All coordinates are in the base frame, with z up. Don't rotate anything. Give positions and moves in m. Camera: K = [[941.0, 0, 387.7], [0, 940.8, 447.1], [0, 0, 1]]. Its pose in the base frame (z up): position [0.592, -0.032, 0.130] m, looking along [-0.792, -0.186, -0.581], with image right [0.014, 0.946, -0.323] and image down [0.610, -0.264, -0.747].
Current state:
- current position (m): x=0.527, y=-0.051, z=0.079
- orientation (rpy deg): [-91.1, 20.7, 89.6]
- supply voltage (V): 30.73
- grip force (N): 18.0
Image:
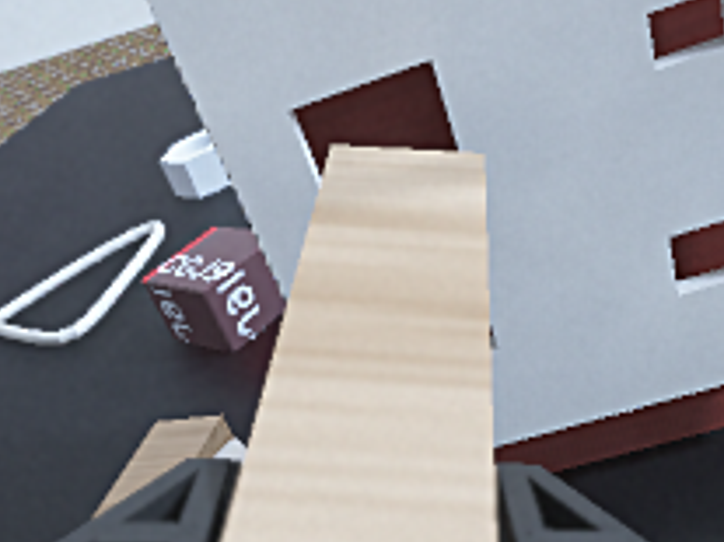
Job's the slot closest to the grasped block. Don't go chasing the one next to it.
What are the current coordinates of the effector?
x=0.527, y=-0.051, z=0.079
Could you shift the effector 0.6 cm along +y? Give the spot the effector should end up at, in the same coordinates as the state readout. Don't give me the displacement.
x=0.527, y=-0.045, z=0.079
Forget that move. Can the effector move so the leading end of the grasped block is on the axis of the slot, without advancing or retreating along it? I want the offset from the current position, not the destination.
x=0.000, y=-0.003, z=0.003
